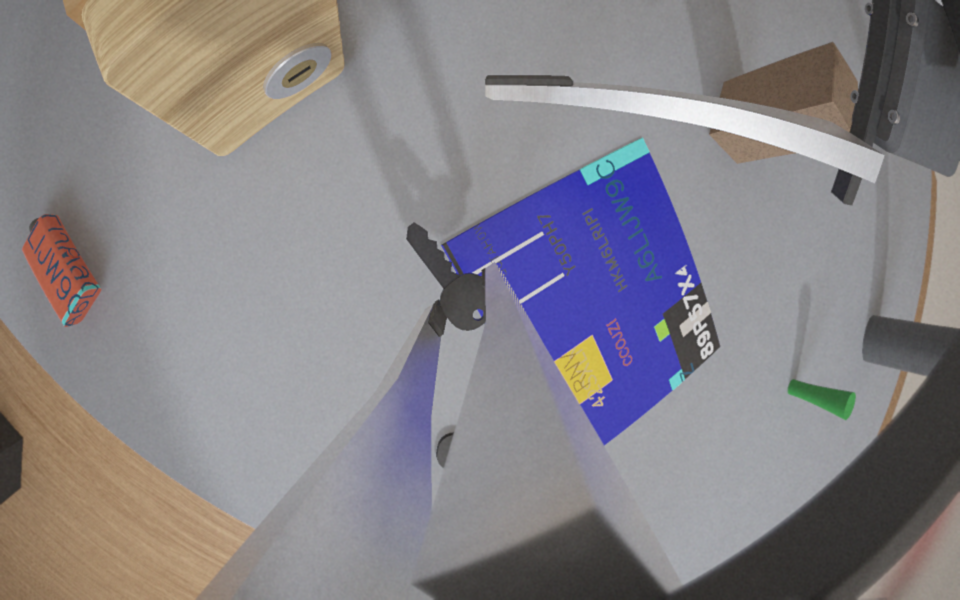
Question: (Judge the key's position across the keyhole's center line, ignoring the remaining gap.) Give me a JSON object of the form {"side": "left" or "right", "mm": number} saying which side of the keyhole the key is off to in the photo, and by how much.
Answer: {"side": "right", "mm": 1}
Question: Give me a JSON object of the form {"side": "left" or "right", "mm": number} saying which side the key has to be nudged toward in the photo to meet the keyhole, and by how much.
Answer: {"side": "left", "mm": 1}
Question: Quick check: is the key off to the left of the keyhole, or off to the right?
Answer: It's off to the right.
